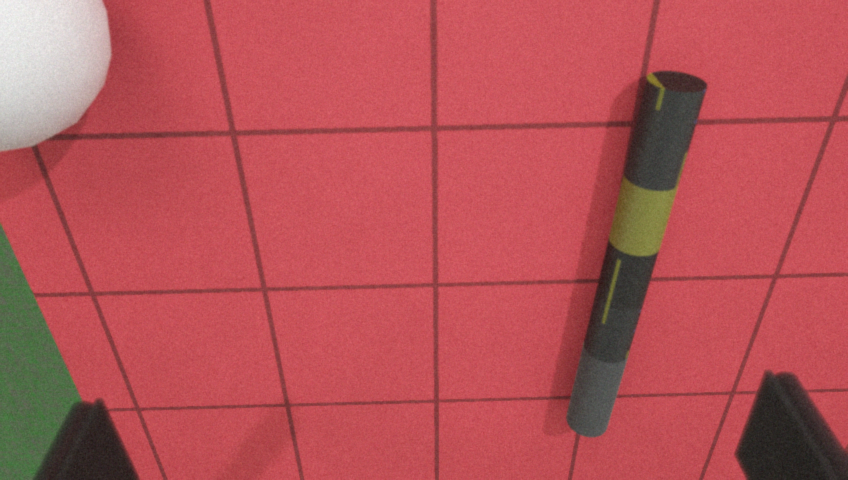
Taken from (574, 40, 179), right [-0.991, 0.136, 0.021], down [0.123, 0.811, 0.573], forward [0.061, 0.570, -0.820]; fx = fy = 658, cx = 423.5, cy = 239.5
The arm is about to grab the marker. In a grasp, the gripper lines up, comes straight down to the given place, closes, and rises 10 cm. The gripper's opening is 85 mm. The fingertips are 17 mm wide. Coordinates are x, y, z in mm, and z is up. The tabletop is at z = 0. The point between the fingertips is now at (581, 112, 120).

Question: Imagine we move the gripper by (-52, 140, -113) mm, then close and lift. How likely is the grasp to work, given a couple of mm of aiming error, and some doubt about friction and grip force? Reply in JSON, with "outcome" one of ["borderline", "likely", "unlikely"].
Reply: {"outcome": "likely"}

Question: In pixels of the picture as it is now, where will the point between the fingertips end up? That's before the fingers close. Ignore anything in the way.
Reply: (599, 412)
